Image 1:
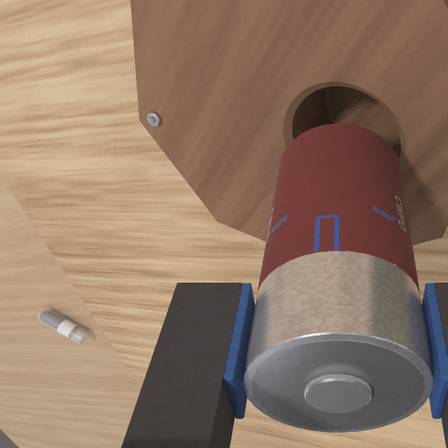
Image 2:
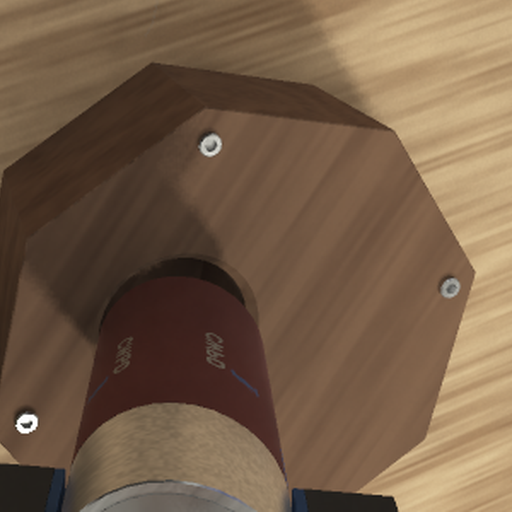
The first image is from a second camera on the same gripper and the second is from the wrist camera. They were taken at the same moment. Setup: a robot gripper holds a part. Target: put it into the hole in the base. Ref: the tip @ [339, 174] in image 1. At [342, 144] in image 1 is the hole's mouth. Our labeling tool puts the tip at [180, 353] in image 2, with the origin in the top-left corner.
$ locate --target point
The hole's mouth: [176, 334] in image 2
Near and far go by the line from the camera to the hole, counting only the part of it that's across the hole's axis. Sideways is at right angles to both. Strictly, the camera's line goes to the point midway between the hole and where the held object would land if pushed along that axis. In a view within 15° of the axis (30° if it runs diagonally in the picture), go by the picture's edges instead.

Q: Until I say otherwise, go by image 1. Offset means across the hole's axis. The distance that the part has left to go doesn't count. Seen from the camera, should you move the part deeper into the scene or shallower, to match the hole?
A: Shallower
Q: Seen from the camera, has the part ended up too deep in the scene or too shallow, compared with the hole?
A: Too deep
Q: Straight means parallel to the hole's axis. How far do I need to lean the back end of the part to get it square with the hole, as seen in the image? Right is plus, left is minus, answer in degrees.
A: -20°
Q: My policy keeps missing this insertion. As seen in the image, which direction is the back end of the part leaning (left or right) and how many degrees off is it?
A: Right, 20 degrees
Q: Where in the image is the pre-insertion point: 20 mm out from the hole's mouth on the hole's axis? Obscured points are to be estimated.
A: [315, 180]
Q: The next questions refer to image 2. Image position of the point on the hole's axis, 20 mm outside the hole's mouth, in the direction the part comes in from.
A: [210, 392]
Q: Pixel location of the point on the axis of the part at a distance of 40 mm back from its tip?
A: [177, 488]
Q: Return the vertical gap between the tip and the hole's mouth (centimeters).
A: 1.1 cm
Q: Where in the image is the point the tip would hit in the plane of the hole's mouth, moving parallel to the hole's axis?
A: [162, 323]
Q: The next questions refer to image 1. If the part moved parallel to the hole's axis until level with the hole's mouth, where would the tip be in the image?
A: [352, 155]
